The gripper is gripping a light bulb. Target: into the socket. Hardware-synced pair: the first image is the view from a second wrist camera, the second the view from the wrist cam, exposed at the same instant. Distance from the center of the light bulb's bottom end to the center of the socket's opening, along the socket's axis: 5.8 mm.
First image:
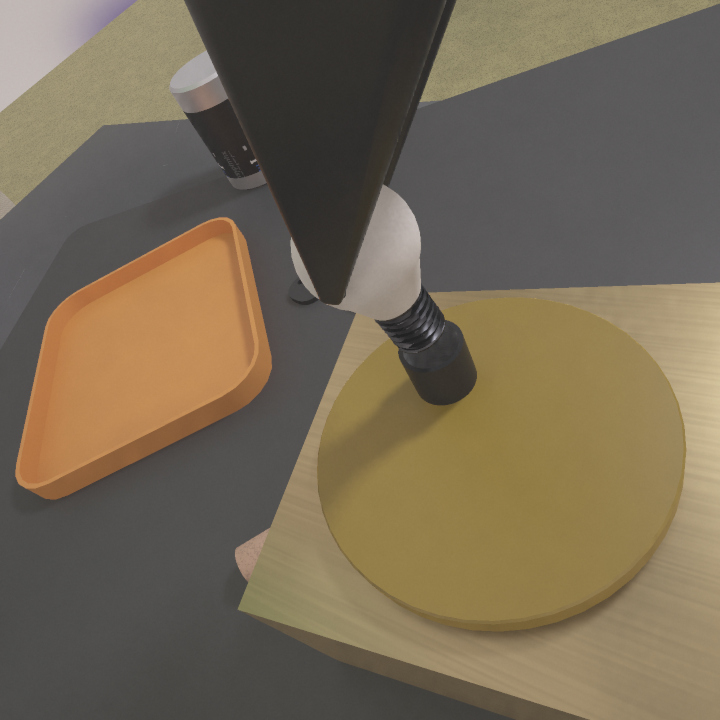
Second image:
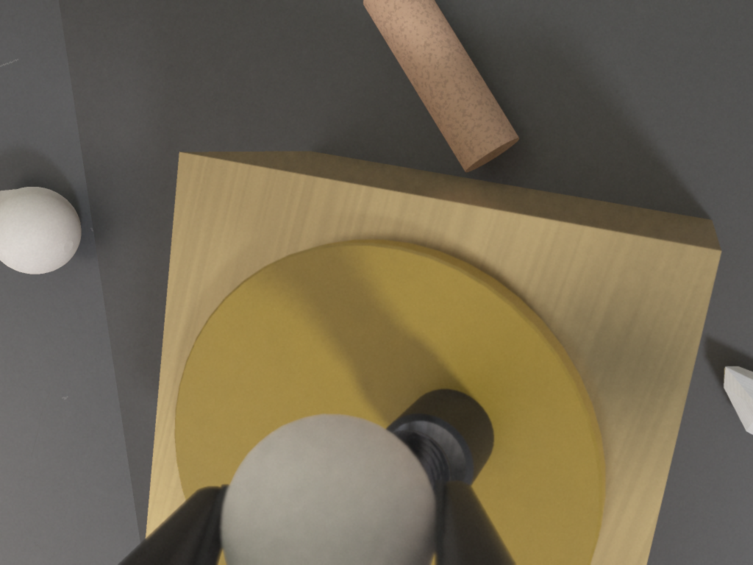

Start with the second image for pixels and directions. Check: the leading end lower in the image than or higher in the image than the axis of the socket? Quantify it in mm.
0.7 mm higher
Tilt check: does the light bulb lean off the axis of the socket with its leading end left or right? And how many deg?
1° right
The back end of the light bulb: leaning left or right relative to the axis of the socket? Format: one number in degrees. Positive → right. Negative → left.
-1
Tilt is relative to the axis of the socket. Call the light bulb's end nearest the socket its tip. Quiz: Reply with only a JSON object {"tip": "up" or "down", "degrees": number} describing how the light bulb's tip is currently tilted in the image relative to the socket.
{"tip": "down", "degrees": 9}
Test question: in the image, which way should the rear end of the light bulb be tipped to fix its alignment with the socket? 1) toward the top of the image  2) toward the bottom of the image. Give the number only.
2
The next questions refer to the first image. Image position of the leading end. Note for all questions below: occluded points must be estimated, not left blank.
[420, 331]
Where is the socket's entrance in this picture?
[430, 345]
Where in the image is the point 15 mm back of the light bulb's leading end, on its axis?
[391, 293]
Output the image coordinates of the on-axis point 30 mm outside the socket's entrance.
[390, 259]
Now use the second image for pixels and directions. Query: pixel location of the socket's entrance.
[424, 462]
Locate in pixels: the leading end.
[411, 471]
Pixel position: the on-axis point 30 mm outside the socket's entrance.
[355, 544]
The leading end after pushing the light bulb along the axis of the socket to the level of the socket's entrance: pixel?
[422, 458]
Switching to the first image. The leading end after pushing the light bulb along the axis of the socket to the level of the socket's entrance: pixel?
[427, 346]
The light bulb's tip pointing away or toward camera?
toward
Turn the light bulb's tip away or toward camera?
away
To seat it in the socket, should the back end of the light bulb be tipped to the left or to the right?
right
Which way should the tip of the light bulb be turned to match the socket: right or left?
Left
